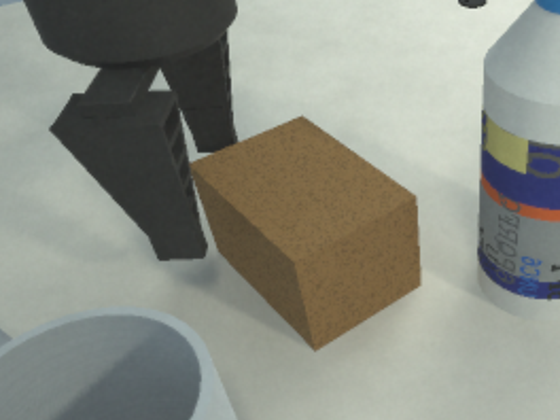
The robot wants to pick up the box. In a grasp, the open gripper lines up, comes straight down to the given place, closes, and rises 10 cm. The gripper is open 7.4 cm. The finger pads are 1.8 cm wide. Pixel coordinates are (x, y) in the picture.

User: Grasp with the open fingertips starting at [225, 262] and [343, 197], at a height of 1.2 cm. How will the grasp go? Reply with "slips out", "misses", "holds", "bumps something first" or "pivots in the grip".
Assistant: holds
